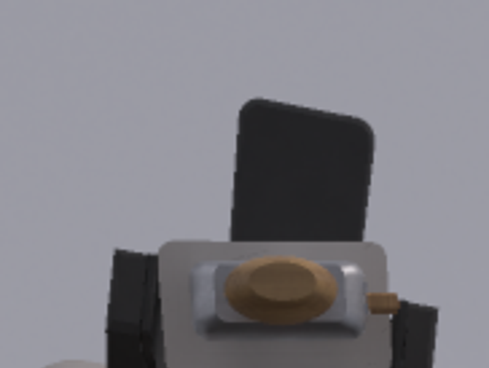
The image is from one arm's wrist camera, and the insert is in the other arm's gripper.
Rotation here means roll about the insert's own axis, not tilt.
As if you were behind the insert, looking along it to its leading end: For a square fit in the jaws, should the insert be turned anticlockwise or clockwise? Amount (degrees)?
10.2° anticlockwise
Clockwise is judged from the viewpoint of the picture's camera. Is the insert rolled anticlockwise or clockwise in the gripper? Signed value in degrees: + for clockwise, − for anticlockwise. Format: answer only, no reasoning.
-10.2
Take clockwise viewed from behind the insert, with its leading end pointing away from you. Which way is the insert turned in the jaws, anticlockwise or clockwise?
Clockwise
